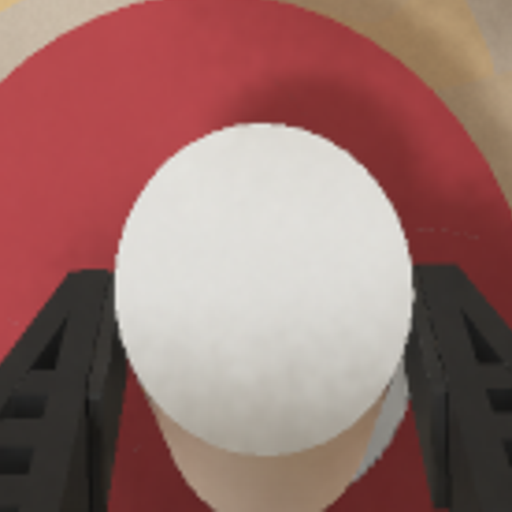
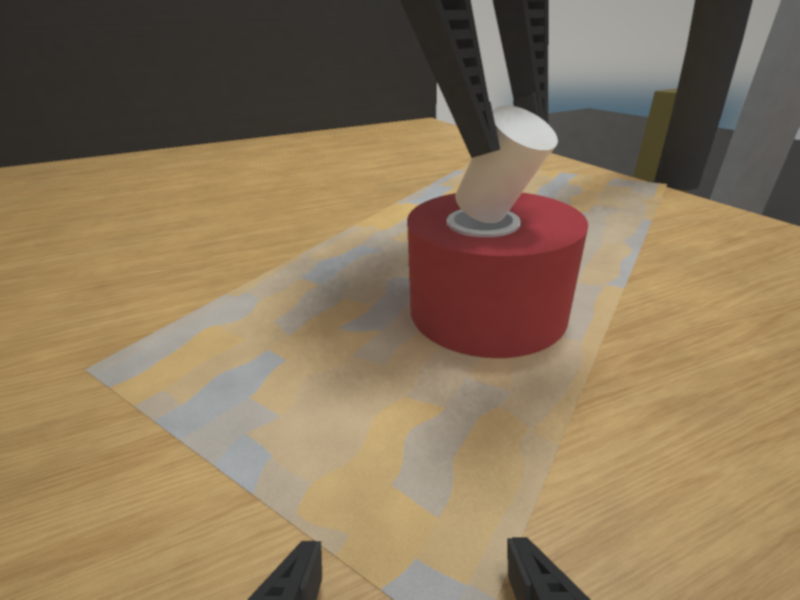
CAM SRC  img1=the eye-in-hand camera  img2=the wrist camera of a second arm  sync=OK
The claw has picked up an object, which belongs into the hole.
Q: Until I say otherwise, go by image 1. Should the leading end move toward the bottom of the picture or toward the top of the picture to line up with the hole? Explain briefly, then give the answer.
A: Leading end at [267, 392], hole at [281, 343]
Gap along the axis ≈ 6.6 mm
Pushed straight in, it lands at [266, 376]
Its miss has a component of 32.6 px toward the bottom of the picture
Scale that way ≈ 8.82 px/mm
Offset = 32.6 / 8.82 = 3.7 mm
So: up
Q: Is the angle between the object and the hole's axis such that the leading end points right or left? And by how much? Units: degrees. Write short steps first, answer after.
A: Leading end at [267, 392]
30 mm back along its center line: [264, 314]
If it were straight, that would be at [269, 488]
The difference has a component of 3.2 px left
At about 9.57 px/mm, that's 3.2 / 9.57 = 0.3 mm
Its tail end leans asin(0.3 / 30) = 1° that way, so its leading end points right
So: 1° right
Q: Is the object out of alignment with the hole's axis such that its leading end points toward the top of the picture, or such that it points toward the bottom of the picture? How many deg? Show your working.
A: Leading end at [267, 392]
30 mm back along its center line: [264, 314]
If it were straight, that would be at [269, 488]
The difference has a component of 161.9 px toward the top of the picture
At about 11.26 px/mm, that's 161.9 / 11.26 = 14.4 mm
Its tail end leans asin(14.4 / 30) = 29° that way, so its leading end points toward the bottom of the picture
So: 29° down
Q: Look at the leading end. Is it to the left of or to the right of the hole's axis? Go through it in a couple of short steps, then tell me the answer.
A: Leading end at [267, 392], hole at [281, 343]
Gap along the axis ≈ 6.6 mm
Pushed straight in, it lands at [266, 376]
Its miss has a component of 14.7 px left
Scale that way ≈ 7.56 px/mm
Offset = 14.7 / 7.56 = 1.9 mm
So: left
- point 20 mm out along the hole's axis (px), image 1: [284, 392]
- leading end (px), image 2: [480, 203]
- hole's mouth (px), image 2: [483, 219]
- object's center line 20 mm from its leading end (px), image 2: [499, 171]
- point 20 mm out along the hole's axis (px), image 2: [485, 178]
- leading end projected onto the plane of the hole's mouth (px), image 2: [479, 216]
